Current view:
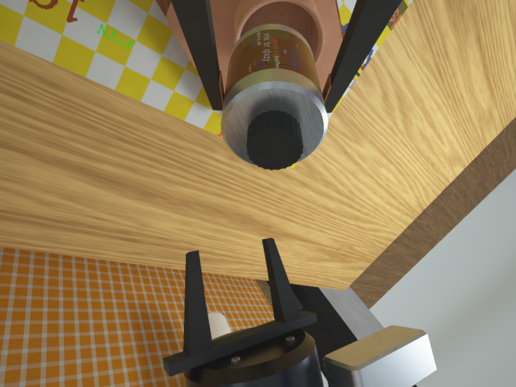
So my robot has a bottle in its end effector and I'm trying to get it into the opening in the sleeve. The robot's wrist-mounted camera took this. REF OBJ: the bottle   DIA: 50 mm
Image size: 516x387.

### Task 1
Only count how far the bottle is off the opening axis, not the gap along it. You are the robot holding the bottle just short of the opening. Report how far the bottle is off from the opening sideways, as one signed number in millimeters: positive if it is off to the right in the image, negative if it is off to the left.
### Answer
-6.8 mm
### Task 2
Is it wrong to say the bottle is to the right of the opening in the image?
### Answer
Yes
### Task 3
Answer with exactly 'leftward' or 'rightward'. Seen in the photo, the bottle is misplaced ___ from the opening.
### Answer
leftward
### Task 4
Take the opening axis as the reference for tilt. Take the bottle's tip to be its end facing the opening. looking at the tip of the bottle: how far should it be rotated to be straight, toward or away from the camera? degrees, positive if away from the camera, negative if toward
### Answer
-2.1°
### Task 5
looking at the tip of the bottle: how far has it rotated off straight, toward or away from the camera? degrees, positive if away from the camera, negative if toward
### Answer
+2.1°
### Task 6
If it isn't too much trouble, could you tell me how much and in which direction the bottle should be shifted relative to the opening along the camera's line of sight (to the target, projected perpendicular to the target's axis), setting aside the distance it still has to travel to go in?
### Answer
5.2 mm away from the camera
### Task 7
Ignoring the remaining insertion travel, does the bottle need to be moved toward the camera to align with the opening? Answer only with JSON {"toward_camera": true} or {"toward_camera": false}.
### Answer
{"toward_camera": false}
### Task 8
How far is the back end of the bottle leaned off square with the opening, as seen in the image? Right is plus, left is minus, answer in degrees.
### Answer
-1.8°
